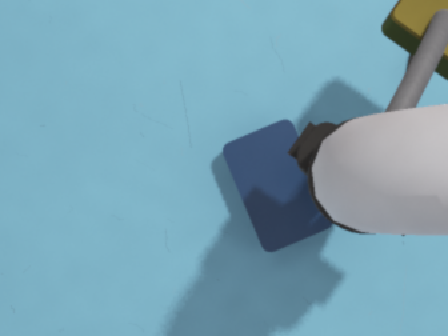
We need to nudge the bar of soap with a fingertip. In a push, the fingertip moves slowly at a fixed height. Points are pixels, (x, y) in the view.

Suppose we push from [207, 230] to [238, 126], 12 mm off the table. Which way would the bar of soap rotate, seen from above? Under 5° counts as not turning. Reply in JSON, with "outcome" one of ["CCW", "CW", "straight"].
{"outcome": "CW"}
